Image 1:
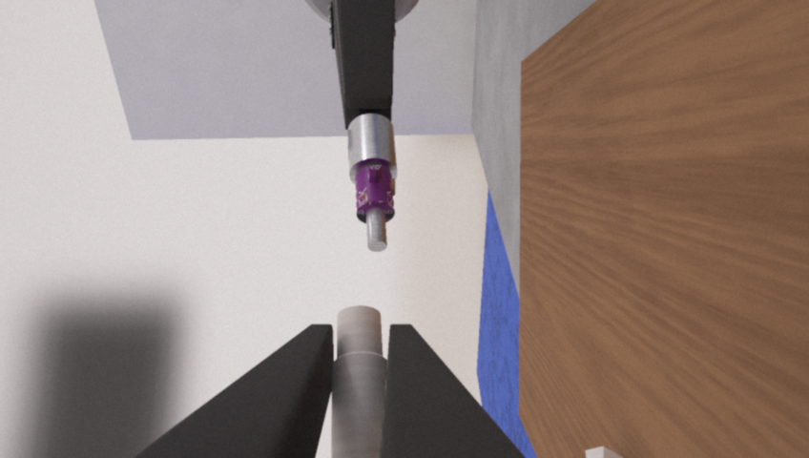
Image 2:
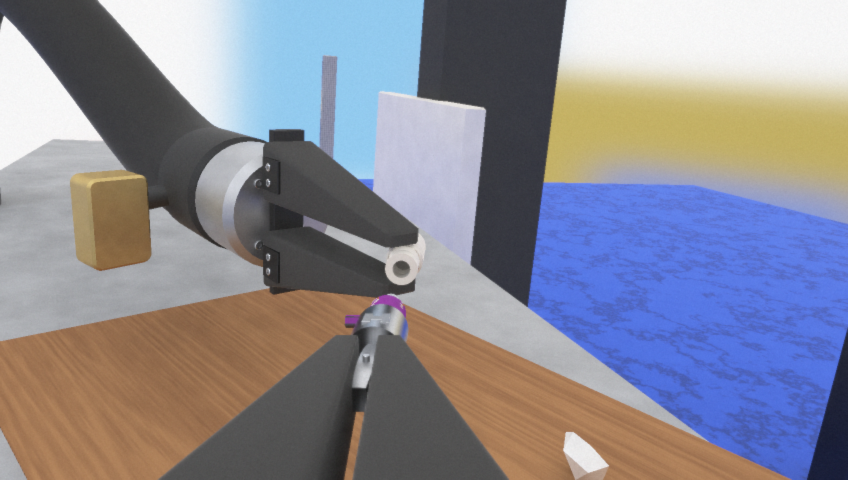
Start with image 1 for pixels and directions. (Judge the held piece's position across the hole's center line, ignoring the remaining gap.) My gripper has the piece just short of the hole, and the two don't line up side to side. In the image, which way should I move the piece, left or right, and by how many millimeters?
Left, 6.7 mm

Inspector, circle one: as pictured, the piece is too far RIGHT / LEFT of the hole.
Right

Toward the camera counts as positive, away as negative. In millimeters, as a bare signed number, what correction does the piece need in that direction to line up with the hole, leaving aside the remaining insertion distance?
-1.8

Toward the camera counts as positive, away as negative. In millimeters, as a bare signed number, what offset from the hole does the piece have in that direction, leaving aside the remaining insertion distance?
1.8

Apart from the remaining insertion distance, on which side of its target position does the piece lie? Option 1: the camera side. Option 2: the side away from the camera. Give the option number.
1
